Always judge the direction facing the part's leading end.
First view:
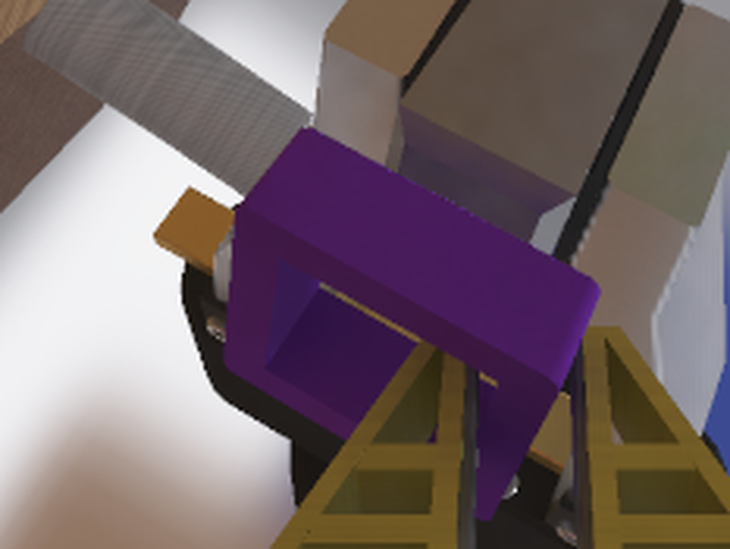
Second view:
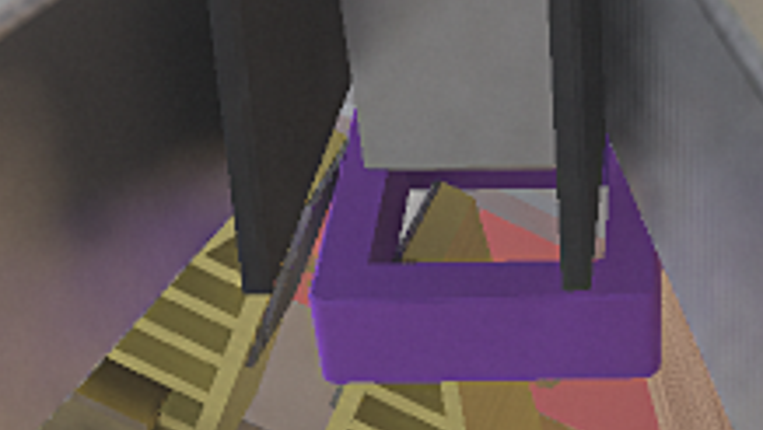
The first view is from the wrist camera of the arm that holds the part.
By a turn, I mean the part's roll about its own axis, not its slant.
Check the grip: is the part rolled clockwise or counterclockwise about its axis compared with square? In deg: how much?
Counterclockwise, 13.7°

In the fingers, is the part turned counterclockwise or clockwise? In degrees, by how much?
Counterclockwise, 13.7°
